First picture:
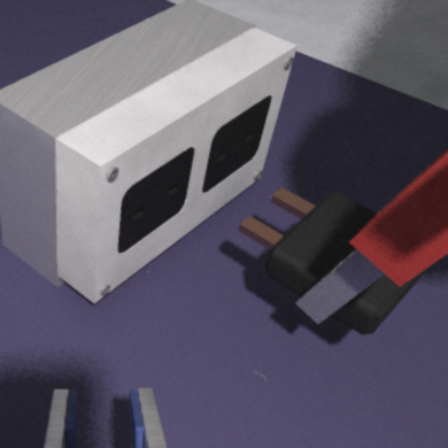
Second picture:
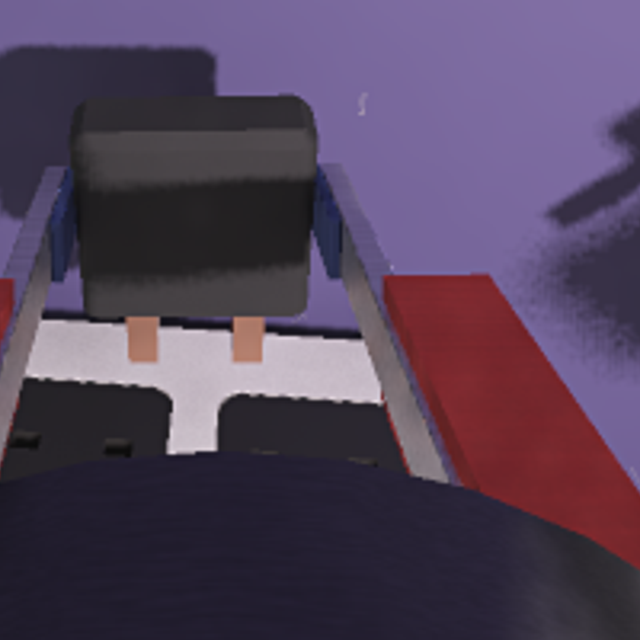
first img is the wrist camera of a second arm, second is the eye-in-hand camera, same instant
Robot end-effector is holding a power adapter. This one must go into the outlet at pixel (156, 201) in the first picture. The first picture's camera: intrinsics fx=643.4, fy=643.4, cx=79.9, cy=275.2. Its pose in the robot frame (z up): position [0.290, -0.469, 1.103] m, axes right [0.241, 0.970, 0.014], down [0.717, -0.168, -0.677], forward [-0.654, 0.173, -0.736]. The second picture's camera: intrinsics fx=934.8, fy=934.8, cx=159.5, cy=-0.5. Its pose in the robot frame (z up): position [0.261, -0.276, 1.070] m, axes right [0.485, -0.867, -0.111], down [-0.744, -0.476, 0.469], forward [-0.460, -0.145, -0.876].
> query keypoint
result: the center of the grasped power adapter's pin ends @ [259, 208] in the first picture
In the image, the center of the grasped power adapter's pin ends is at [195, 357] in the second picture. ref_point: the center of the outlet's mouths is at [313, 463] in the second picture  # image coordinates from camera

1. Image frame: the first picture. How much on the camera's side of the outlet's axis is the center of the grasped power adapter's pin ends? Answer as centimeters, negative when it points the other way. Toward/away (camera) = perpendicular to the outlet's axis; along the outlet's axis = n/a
-1.89
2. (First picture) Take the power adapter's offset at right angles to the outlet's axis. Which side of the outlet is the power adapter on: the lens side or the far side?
the far side
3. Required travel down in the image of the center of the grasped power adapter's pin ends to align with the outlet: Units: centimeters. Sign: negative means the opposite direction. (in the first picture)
1.89
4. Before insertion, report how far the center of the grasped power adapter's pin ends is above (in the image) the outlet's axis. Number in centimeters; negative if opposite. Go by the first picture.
1.89
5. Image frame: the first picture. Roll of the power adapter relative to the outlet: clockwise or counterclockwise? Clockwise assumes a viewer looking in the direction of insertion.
counterclockwise
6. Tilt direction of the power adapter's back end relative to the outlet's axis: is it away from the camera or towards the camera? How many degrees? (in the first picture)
0.0°
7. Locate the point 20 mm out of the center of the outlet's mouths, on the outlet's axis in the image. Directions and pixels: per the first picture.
[194, 225]
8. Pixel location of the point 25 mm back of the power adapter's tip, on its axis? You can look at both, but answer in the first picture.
[312, 239]
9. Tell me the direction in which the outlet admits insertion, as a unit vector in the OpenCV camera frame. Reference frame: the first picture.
[-0.70, -0.53, 0.47]
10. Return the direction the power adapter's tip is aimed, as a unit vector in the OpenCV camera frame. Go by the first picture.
[-0.70, -0.53, 0.47]
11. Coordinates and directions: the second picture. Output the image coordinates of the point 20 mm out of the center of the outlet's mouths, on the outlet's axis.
[318, 404]
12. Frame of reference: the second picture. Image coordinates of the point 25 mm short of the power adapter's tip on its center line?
[194, 270]
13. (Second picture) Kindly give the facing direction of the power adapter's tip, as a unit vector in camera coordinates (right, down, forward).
[0.03, 0.88, 0.47]
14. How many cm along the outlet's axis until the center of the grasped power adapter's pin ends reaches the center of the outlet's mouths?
3.23 cm
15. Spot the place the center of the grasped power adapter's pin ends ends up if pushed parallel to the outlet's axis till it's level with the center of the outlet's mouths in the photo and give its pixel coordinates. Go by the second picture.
[196, 455]
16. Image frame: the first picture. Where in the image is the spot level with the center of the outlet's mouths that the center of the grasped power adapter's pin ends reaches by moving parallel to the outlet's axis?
[197, 172]
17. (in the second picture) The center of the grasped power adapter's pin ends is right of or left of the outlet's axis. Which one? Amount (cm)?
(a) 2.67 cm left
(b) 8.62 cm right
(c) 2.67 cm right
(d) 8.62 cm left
a
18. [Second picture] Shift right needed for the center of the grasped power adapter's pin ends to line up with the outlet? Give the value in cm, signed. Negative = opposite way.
2.67
